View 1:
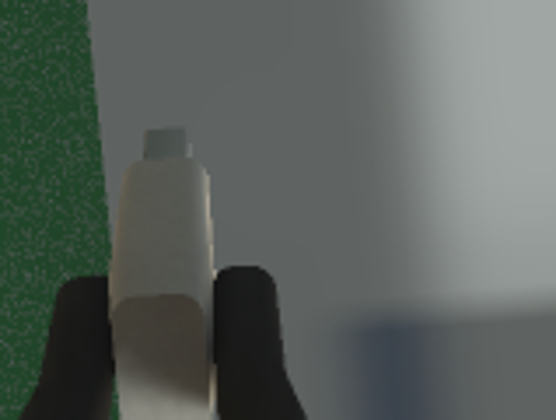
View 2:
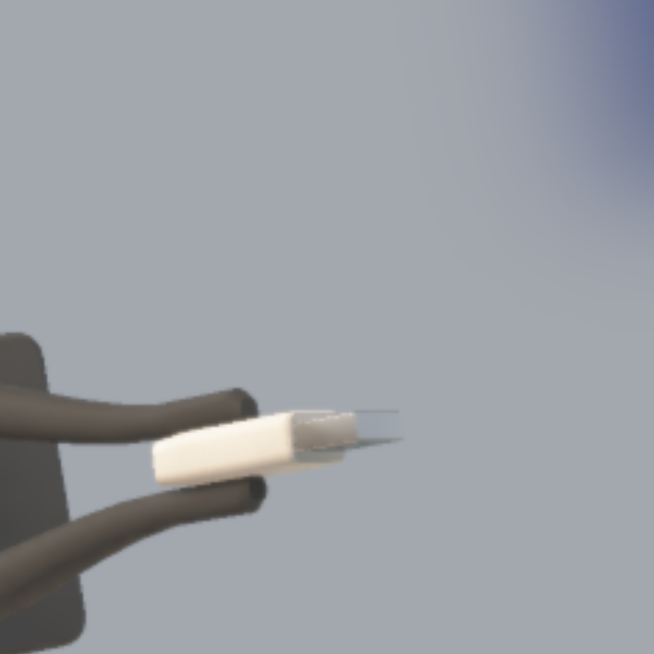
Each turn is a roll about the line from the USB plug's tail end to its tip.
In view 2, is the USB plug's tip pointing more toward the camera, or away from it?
toward
